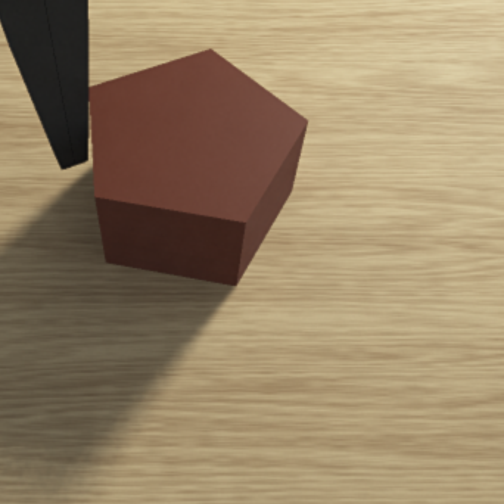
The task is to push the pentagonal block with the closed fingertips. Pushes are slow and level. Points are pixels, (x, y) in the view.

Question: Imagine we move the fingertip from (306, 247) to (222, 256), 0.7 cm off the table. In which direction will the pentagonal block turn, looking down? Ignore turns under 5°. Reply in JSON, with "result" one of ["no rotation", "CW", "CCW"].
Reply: {"result": "CW"}
